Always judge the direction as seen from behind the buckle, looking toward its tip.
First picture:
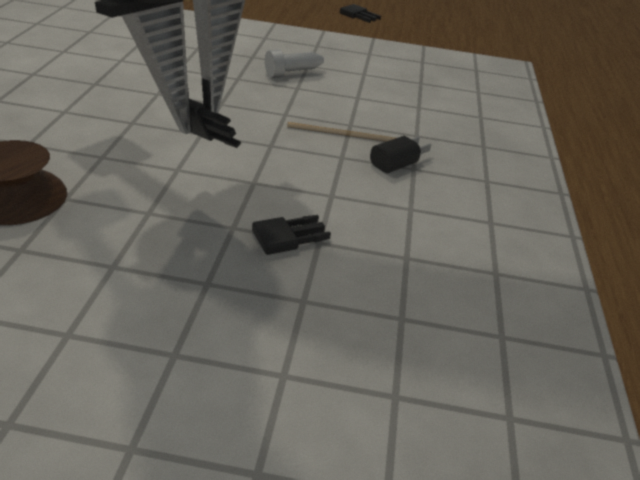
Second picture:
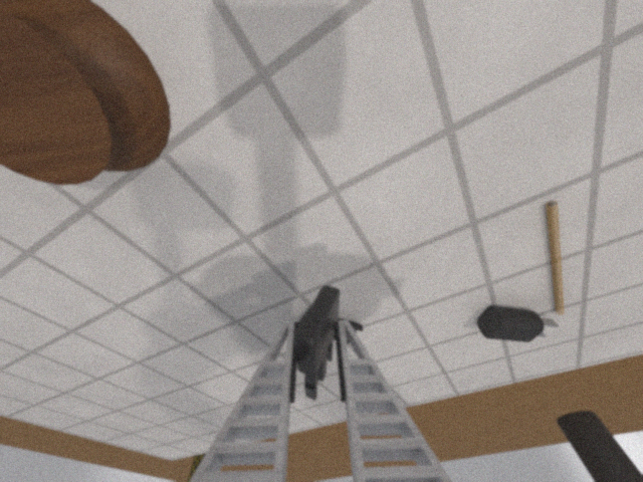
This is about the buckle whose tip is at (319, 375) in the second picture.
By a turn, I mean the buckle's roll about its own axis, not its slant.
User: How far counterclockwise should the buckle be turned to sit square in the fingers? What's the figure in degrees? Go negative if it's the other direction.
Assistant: 24
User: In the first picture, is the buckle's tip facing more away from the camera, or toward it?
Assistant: Toward
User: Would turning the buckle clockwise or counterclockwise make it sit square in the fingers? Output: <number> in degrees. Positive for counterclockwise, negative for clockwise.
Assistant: 24
